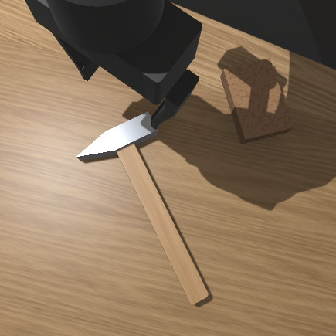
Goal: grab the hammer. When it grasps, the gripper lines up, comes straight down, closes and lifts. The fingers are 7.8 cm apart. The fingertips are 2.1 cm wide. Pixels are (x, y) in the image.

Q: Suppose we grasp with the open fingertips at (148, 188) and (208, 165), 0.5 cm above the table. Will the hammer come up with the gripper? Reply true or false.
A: false
